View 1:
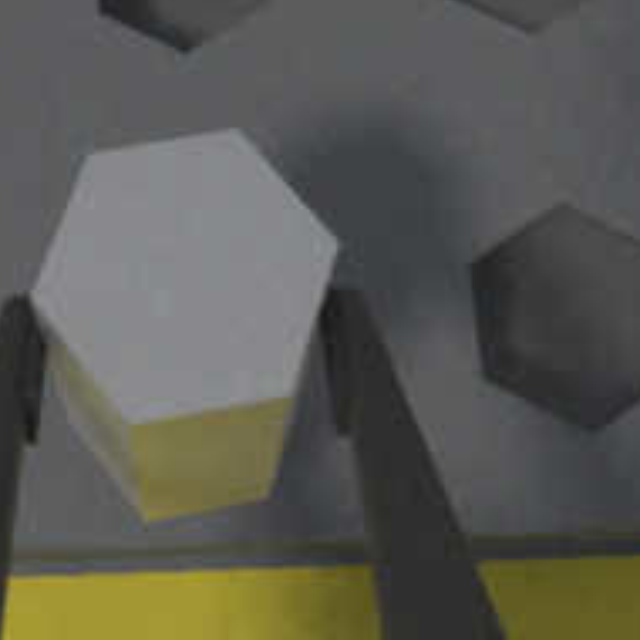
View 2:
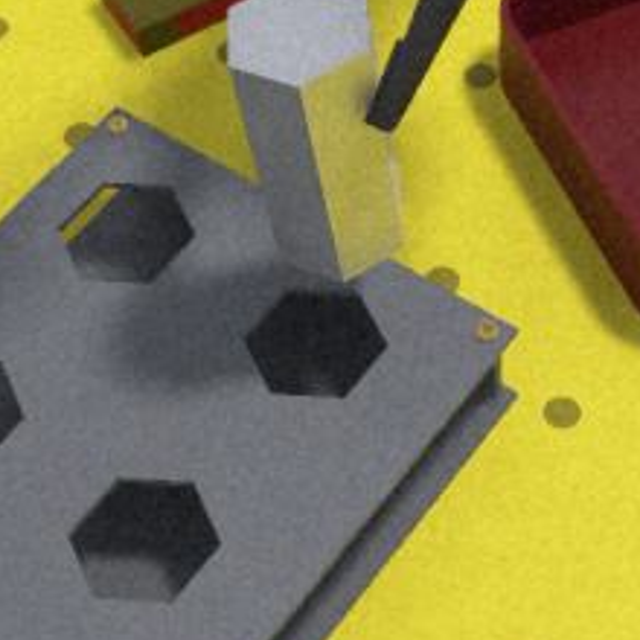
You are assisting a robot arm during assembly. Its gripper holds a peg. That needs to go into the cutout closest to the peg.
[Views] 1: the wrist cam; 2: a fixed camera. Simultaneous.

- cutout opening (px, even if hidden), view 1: (192, 331)
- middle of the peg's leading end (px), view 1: (188, 399)
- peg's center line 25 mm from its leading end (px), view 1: (187, 355)
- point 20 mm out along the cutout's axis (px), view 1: (181, 297)
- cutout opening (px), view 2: (315, 341)
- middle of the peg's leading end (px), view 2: (341, 226)
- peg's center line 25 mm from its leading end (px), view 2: (325, 153)
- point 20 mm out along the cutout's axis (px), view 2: (307, 293)
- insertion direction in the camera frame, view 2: [0.03, 0.54, 0.84]
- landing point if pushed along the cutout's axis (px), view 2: (349, 294)
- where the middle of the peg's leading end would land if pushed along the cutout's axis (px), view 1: (203, 437)
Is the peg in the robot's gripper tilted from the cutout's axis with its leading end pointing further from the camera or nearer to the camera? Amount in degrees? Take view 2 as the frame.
nearer, 3°
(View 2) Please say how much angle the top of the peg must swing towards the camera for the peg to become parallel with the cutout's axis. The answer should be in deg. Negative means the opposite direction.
3
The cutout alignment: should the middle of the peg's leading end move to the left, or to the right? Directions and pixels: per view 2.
left
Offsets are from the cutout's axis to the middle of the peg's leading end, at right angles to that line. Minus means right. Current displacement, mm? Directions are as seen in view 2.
-9.8 mm
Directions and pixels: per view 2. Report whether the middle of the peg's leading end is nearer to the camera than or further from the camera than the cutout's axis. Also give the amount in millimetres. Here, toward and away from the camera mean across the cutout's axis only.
further, 12.3 mm
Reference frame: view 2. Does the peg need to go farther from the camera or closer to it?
Closer to the camera, by 12.3 mm.
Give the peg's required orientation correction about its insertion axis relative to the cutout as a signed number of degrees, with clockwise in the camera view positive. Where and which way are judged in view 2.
-21°
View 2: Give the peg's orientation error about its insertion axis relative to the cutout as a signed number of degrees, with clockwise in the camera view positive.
21°
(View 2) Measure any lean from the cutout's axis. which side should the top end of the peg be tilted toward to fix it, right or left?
right
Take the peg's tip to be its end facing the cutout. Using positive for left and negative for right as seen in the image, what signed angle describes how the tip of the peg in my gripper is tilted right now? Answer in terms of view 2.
-3°
